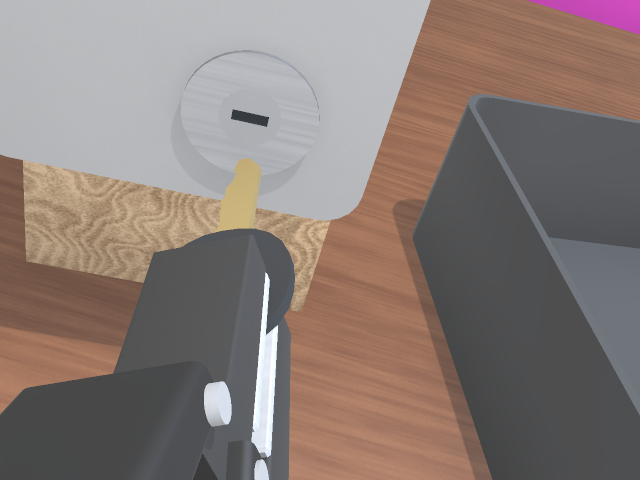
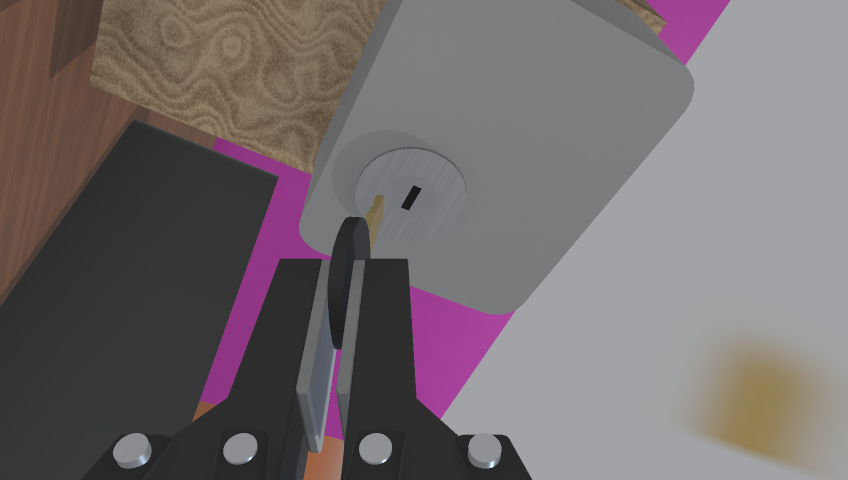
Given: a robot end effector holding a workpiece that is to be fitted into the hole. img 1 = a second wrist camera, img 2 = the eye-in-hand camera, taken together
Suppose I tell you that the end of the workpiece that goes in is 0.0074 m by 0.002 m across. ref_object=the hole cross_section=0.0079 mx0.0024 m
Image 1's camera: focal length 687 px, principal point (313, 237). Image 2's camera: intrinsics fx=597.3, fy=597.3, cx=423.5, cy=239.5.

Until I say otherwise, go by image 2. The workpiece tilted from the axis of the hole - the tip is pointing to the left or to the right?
Right

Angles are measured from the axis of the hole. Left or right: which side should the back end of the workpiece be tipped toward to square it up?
Right

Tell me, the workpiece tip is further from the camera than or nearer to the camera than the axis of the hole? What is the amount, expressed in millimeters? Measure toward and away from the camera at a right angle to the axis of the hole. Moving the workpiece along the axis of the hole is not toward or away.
2.3 mm nearer

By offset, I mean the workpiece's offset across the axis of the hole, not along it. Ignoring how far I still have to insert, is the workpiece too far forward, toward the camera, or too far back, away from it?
It's too far forward.

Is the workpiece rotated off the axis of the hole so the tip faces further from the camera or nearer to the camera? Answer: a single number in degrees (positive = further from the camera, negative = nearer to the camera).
+3

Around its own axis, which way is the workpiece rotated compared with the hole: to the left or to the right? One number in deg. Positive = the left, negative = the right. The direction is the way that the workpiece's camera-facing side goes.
+27

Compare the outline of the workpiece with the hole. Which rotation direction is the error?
Counterclockwise
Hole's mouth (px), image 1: (250, 118)
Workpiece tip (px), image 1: (245, 162)
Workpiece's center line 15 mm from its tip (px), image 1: (236, 210)
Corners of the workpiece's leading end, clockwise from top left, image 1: (239, 159), (249, 157), (251, 164), (242, 166)
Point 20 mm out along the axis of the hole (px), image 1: (240, 169)
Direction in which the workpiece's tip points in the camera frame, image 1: [0.05, -0.73, 0.69]
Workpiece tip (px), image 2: (380, 198)
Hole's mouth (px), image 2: (411, 198)
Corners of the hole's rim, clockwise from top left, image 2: (413, 185), (421, 188), (408, 210), (400, 207)
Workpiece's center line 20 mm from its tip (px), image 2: (365, 242)
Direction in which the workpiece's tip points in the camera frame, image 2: [0.12, -0.56, 0.82]
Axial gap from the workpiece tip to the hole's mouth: 4.6 mm
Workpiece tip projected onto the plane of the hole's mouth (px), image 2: (381, 189)
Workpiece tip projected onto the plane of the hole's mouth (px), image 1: (247, 150)
